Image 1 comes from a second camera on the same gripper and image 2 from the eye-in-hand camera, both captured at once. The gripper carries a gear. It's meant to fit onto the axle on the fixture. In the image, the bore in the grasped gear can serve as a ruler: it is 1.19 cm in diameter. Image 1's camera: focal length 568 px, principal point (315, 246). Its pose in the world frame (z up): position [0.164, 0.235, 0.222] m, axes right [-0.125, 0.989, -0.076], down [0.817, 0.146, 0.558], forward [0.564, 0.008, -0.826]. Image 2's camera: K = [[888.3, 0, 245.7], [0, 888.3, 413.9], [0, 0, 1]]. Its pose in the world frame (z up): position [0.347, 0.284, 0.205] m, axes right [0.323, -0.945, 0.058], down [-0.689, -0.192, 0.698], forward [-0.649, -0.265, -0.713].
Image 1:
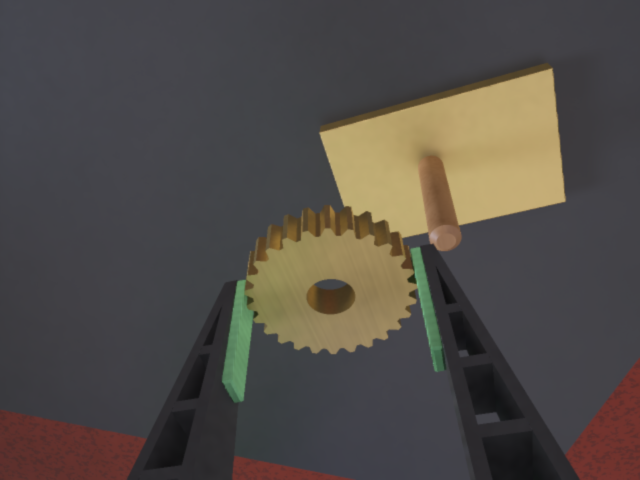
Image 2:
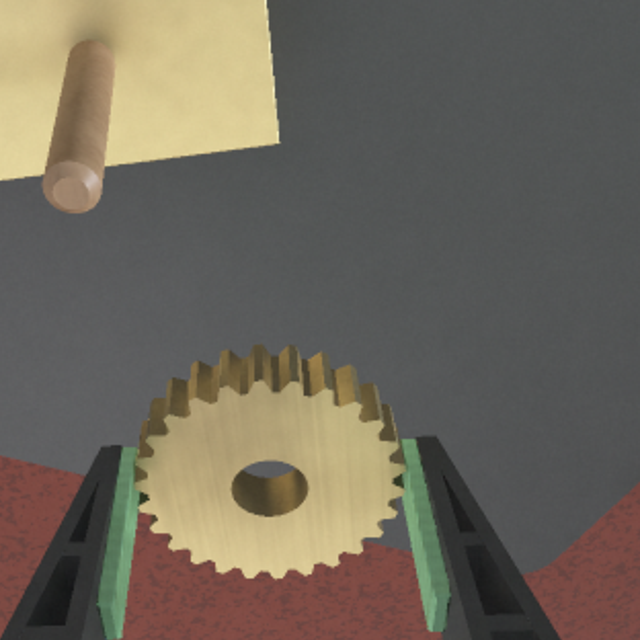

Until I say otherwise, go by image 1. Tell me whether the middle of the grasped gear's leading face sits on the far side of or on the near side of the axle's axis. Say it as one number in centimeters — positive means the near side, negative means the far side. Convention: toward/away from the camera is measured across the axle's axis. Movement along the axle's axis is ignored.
2.12

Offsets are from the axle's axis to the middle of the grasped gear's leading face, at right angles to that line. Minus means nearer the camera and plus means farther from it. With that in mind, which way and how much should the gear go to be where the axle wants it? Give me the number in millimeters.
+21.2 mm

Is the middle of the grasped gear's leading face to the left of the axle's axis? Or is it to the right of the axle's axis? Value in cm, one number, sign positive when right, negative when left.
-3.35

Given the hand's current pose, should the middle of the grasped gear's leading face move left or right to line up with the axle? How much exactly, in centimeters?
3.35 cm right

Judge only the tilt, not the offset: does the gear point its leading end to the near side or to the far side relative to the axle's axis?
near side

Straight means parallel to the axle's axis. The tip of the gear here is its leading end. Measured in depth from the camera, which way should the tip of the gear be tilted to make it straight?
Away from the camera

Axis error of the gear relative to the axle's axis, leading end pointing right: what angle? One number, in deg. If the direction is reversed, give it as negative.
-4

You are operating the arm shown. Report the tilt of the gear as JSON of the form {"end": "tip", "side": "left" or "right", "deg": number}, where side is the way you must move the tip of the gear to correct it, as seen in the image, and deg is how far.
{"end": "tip", "side": "right", "deg": 4}

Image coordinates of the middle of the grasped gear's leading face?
(330, 272)

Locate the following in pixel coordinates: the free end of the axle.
(446, 241)

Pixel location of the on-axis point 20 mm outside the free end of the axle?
(453, 278)

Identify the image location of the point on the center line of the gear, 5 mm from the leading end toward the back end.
(330, 285)

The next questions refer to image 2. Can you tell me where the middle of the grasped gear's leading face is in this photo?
(268, 450)

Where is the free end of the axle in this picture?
(71, 193)

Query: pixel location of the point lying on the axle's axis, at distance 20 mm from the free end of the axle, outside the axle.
(60, 259)

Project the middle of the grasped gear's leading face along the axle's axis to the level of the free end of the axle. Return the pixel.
(252, 295)

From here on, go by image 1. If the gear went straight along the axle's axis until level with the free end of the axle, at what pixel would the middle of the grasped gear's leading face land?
(337, 193)
